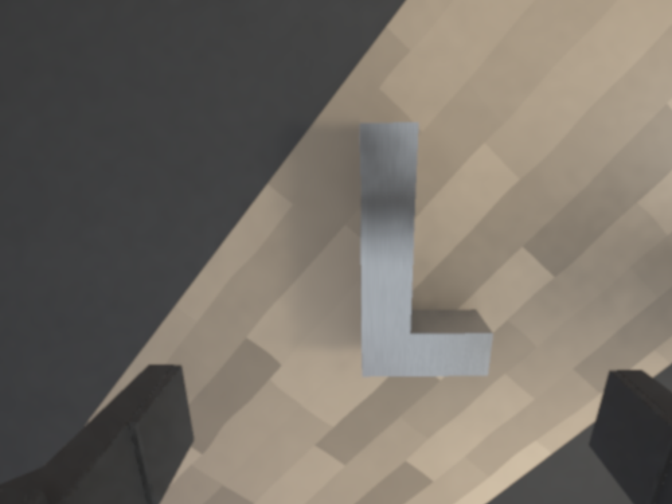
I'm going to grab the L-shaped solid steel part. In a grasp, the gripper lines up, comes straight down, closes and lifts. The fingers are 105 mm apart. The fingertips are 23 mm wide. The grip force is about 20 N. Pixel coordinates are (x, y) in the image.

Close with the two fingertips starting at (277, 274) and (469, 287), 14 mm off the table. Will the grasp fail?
No
